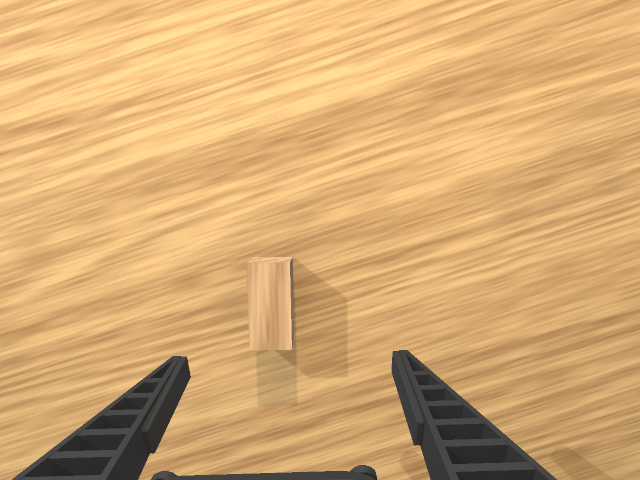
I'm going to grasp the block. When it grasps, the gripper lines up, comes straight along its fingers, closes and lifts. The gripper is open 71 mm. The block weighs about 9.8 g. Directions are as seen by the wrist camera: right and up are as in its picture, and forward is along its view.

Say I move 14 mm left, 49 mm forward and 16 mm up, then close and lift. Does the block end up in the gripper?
Yes
